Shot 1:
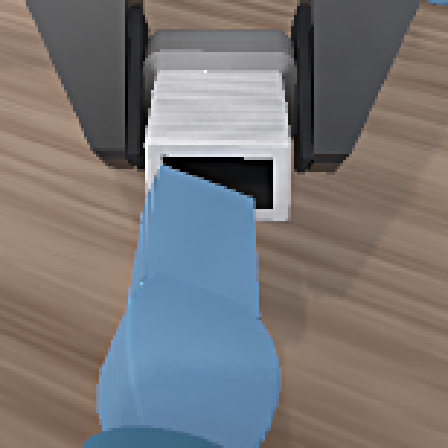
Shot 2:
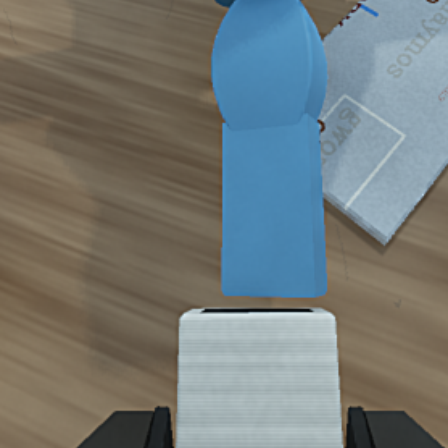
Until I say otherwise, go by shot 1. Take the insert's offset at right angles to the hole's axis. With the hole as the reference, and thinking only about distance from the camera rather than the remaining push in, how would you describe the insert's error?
Further from the camera than the target

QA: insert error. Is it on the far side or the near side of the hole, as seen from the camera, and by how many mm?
Far side, 1.0 mm

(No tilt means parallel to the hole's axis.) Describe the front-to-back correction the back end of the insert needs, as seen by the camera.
Leaning away from the camera

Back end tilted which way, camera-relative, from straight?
Toward the camera.

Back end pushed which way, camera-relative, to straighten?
Away from the camera.

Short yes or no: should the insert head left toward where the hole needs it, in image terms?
No

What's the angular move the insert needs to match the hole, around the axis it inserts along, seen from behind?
22 degrees counterclockwise

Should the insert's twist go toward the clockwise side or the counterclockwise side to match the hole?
counterclockwise
